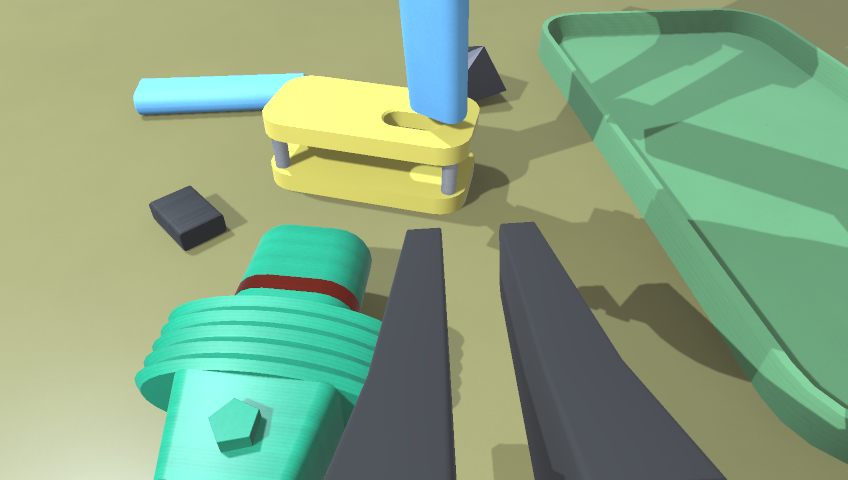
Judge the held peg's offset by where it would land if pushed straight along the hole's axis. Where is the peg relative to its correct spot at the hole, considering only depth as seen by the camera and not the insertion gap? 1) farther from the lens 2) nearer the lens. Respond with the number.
2

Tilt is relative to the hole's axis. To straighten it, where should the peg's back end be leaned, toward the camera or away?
It should be leaned away from the camera.

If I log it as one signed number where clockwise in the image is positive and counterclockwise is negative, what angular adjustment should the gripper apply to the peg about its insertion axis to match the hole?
-15°

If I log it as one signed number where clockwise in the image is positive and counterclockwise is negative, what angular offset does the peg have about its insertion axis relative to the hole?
15°

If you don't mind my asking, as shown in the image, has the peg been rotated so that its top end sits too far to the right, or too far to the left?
Its top end sits 4° too far to the left.

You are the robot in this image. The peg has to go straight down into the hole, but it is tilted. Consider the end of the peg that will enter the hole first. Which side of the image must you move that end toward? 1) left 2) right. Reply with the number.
1

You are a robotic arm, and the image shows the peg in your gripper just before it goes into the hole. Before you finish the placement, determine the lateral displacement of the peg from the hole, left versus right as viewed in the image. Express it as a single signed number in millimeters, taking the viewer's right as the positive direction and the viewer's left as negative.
+8.0 mm
